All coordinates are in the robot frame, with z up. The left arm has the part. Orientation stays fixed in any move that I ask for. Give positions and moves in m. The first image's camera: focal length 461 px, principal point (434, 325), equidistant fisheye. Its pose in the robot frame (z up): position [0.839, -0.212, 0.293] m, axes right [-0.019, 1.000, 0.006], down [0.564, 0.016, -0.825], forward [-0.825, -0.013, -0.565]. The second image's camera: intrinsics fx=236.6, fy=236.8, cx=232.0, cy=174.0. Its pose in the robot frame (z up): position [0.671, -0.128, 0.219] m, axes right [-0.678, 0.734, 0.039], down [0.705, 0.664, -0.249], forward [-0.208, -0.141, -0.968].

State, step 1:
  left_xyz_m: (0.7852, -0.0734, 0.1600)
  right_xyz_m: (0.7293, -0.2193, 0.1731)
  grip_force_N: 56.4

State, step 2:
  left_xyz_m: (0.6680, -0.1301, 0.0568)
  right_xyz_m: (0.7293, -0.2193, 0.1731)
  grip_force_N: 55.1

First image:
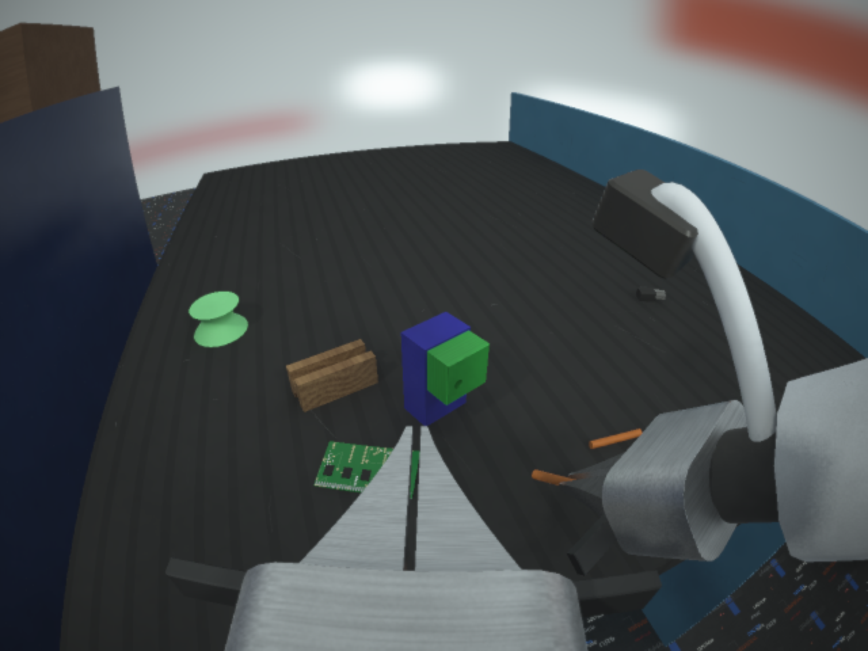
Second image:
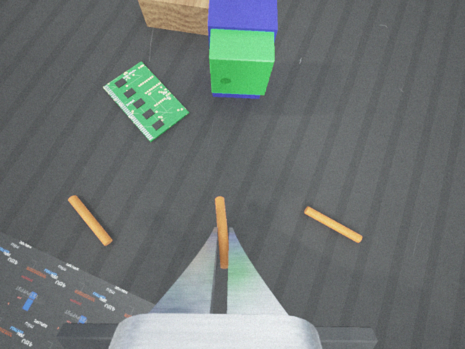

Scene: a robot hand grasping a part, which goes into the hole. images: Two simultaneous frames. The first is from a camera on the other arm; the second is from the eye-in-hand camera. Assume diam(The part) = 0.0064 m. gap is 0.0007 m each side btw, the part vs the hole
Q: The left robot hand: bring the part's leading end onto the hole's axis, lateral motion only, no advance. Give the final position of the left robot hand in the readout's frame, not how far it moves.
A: (0.6669, -0.1288, 0.0833)
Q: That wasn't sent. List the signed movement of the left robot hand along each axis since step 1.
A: (-0.1172, -0.0567, -0.1032)
